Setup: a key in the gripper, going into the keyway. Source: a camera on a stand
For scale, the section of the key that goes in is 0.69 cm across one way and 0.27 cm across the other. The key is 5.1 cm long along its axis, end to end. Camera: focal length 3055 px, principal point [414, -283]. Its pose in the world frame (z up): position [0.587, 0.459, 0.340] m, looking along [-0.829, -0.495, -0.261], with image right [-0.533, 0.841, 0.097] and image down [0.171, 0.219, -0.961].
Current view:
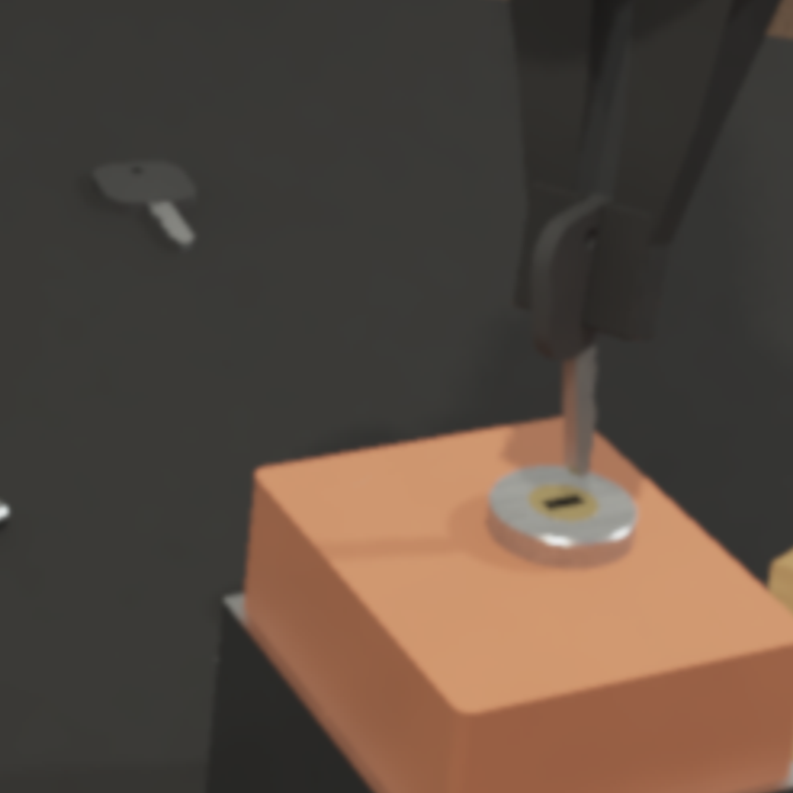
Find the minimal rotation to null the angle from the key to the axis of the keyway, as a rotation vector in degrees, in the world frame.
[-6, -2, 0]

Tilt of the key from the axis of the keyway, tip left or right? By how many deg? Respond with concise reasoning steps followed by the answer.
Tip at [580, 473]
50 mm back along its center line: [582, 215]
If it were straight, that would be at [611, 219]
The difference has a component of 29.5 px left
At about 5.69 px/mm, that's 29.5 / 5.69 = 5.2 mm
Its upper end leans asin(5.2 / 50) = 6° that way, so its tip points right
So: right, 6°

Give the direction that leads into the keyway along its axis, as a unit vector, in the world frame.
[0.00, 0.00, -1.00]

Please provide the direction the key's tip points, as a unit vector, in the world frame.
[-0.04, 0.10, -0.99]

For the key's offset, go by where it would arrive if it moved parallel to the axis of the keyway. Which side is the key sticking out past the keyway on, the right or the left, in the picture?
right

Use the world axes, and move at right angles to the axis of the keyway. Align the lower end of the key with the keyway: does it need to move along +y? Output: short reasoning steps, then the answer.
Move right ≈ -2.3 mm, along [-0.44, 0.90, 0.00]
Move farther from the camera ≈ 1.7 mm, along [-0.90, -0.44, 0.00]
y: -2.3 × 0.9 + 1.7 × -0.44 = -2.8 mm
So: no

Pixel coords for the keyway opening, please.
[563, 502]

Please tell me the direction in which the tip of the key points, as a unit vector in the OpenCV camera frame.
[0.01, 0.97, 0.24]

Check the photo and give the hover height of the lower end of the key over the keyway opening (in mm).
7.2 mm

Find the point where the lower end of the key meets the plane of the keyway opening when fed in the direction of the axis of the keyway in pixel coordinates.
[575, 509]
